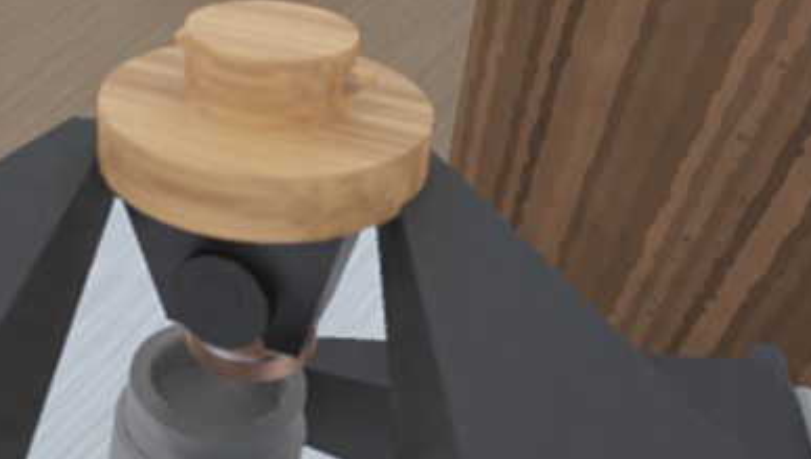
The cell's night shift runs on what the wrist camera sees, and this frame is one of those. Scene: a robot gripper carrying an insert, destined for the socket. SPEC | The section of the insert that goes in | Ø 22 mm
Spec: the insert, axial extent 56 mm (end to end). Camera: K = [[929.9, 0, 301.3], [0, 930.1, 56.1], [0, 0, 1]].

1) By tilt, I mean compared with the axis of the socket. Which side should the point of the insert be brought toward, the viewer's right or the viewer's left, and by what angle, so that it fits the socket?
The viewer's left, 5.8°
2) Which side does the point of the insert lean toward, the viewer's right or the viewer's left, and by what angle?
The viewer's right, 5.8°
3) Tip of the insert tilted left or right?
Right
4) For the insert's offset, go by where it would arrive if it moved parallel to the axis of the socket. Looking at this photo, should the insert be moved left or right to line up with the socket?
It should be moved left.
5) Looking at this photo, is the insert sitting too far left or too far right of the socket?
It's sitting too far right.
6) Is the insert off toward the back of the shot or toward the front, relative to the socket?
Toward the back
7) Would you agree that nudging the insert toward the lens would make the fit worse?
No
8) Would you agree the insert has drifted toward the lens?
No
